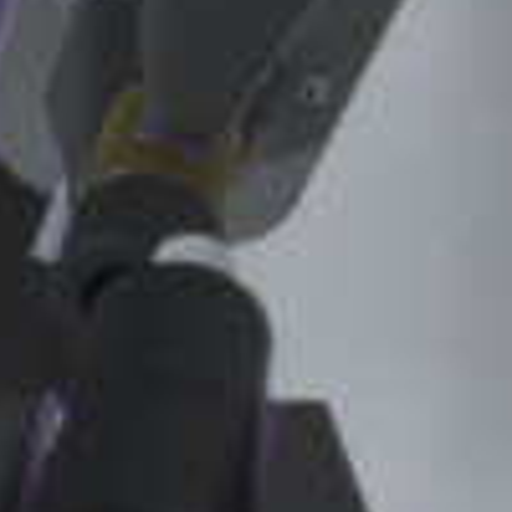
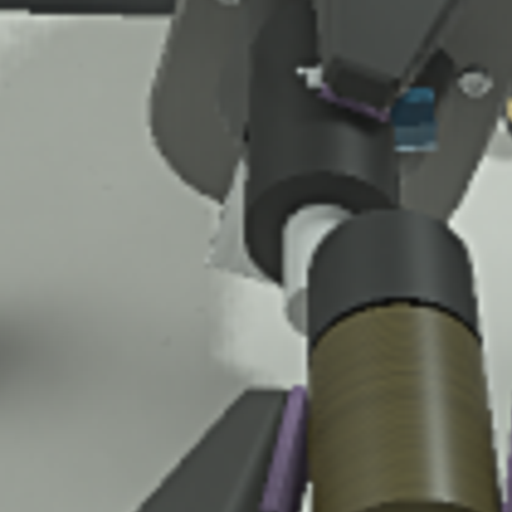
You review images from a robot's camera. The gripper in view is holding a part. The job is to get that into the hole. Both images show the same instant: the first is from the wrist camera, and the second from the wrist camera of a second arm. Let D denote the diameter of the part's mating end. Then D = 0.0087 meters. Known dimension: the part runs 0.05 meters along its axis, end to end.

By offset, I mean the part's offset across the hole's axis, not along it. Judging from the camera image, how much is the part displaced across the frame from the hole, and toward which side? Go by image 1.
6.0 mm toward the right

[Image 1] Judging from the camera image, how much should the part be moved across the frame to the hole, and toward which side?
6.0 mm toward the left

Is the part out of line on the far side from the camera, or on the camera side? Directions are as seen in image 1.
On the camera side, 6.7 mm.

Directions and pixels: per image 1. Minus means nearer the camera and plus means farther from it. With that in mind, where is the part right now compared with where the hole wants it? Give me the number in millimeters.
-6.7 mm
